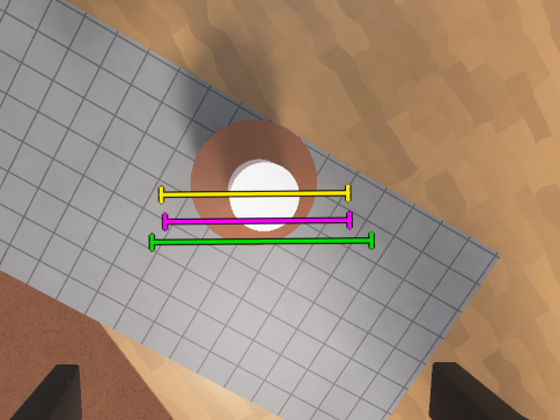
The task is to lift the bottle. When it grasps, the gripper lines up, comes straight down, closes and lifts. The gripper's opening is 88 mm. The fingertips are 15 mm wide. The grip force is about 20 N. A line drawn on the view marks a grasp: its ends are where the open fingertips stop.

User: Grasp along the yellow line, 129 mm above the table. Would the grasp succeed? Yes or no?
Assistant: Yes
